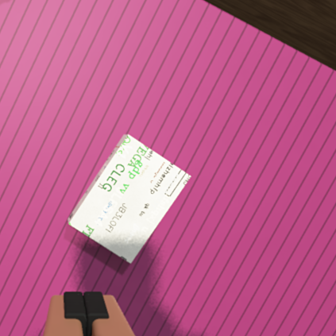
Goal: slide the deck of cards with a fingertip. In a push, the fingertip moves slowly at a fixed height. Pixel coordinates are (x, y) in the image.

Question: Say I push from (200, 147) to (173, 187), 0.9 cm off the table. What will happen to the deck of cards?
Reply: It slides, and turns clockwise by about 15° (seen from above).
